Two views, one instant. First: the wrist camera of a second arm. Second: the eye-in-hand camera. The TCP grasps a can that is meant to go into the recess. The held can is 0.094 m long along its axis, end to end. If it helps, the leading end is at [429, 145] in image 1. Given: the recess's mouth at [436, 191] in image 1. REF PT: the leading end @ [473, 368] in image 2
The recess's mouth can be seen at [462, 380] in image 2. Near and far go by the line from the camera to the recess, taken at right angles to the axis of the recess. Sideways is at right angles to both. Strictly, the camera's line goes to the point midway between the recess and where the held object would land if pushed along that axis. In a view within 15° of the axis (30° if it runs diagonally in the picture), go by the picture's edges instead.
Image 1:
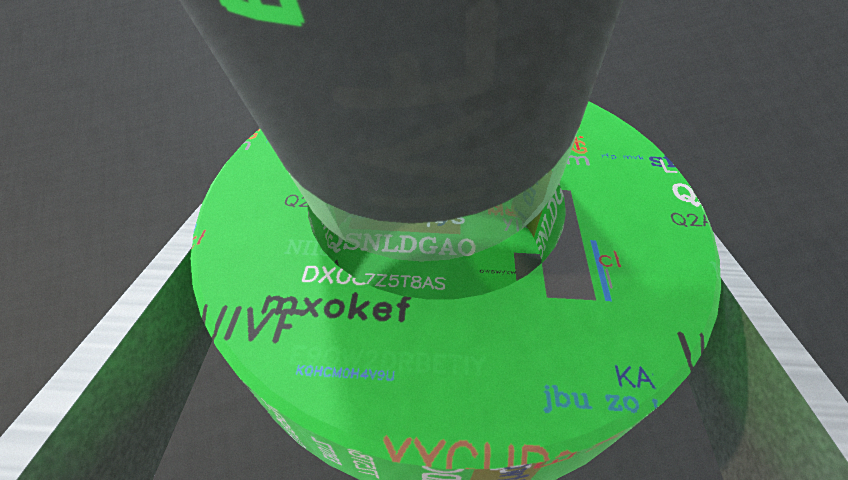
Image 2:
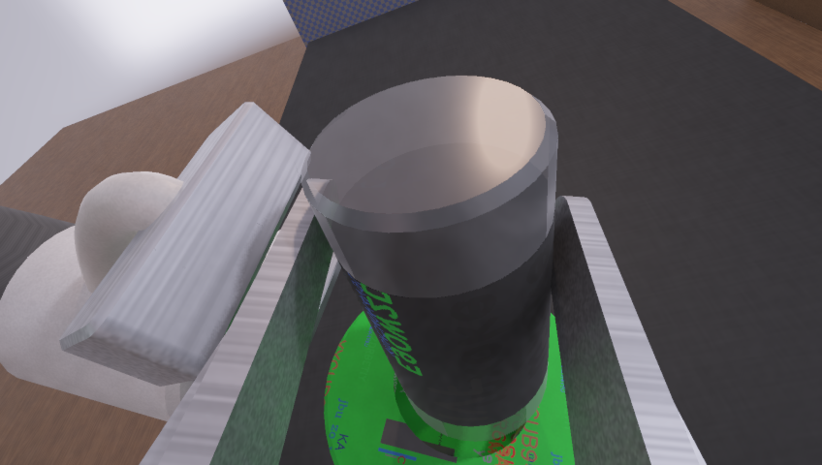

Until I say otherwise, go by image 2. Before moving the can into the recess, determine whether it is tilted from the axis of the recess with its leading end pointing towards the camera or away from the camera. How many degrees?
towards, 2 deg
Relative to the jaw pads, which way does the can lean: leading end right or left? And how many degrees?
right, 13 deg
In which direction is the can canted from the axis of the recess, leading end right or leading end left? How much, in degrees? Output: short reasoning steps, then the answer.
Leading end at [473, 368]
50 mm back along its center line: [453, 278]
If it were straight, that would be at [498, 297]
The difference has a component of 49.3 px left
At about 4.02 px/mm, that's 49.3 / 4.02 = 12.3 mm
Its rear end leans asin(12.3 / 50) = 14° that way, so its leading end points right
Final answer: right, 14 deg
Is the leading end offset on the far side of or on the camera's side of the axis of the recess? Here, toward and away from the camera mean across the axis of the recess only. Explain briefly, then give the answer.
Image 2: leading end at [473, 368], recess at [462, 380]
Image 1: leading end at [429, 145], recess at [436, 191]
Let g be the gap along the axis, d the offset away from image 2's camera, and s the offset to the right in image 2
s ≈ 2.1 mm
In image 2 it looks 4.9 mm out along the axis: 0.33 g + 0.94 d - 0.02 s = 4.9
In image 1 it looks 8.4 mm out along the axis: 0.73 g + 0.13 d + 0.67 s = 8.4
Solving: g = 9.2 mm, d = 2.0 mm
Final answer: far side
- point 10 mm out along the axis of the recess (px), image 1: [437, 150]
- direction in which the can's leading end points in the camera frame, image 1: [0.09, 0.45, 0.89]
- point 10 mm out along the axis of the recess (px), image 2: [465, 370]
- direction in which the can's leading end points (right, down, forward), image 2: [0.21, 0.70, 0.69]
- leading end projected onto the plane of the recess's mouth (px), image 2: [470, 377]
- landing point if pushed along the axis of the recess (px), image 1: [428, 182]
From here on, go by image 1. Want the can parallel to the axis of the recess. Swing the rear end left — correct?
no
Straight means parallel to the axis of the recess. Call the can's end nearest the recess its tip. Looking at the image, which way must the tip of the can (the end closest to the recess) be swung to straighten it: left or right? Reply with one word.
left
